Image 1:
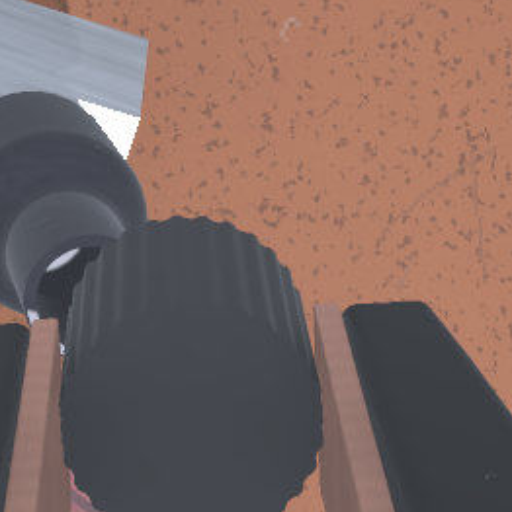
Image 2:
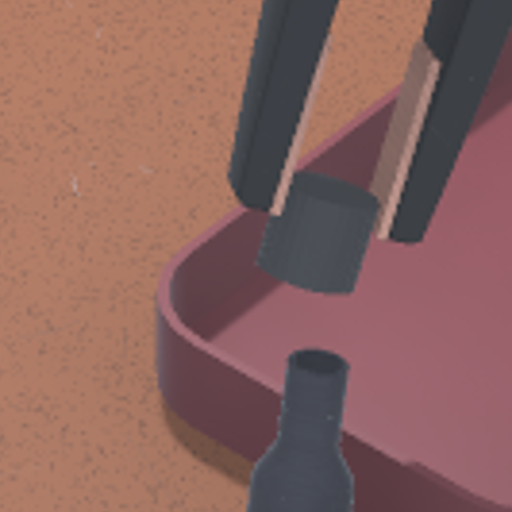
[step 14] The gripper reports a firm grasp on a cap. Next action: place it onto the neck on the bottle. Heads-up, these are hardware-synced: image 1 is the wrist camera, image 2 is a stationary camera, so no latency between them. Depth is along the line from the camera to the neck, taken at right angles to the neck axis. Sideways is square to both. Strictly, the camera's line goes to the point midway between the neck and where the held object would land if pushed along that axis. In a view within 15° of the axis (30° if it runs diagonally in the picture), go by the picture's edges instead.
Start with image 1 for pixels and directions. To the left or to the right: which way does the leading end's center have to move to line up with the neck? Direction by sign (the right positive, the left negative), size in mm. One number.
-6.3
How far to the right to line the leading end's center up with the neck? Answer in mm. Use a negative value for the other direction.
-6.3
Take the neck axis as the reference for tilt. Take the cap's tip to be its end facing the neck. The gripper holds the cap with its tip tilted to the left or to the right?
The tip is tilted to the right.
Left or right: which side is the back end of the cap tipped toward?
Left
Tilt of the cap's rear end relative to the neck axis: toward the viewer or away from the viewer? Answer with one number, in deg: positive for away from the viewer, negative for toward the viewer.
0
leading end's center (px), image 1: (185, 326)
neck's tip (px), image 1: (89, 298)
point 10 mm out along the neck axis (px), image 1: (105, 332)
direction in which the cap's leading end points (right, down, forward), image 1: [-0.01, -0.24, 0.97]
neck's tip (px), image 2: (318, 361)
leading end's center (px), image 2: (305, 274)
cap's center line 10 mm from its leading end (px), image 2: (319, 227)
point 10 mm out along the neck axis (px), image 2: (324, 316)
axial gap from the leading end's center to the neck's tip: 20.1 mm
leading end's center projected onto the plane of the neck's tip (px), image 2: (293, 367)
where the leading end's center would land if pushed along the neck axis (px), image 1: (144, 260)
